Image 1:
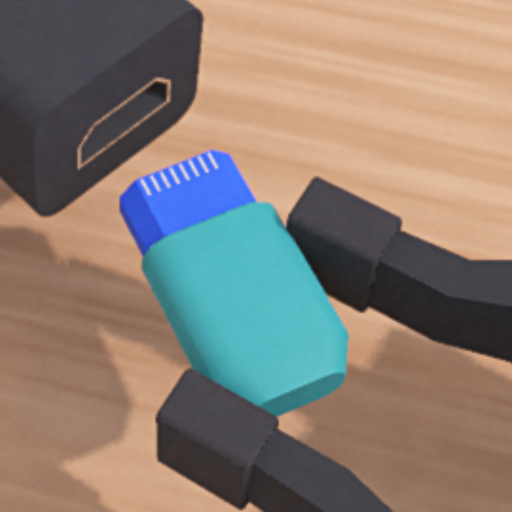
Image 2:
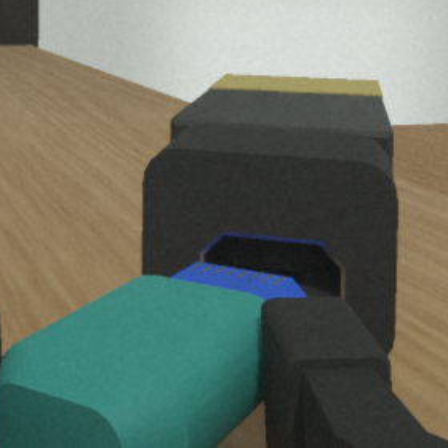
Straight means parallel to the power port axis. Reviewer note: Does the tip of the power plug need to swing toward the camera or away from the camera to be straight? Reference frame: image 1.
The tip needs to swing 8° toward the camera.
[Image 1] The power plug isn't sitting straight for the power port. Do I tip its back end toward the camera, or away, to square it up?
Away
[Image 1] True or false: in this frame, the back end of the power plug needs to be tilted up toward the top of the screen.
True
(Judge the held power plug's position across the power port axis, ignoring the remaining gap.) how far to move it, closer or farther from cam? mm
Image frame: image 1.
farther, 1.2 mm
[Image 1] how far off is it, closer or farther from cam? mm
closer, 1.2 mm
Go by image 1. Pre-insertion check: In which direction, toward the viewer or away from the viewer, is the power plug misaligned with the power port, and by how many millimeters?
Toward the viewer, 1.2 mm
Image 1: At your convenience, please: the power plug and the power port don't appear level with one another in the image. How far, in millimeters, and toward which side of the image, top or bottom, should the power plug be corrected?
Toward the top, 2.2 mm
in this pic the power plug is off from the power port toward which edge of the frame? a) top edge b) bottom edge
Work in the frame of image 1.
b
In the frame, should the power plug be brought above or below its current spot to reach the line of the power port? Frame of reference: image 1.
Above
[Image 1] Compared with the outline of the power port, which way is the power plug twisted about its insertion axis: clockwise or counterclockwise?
It's twisted counterclockwise.
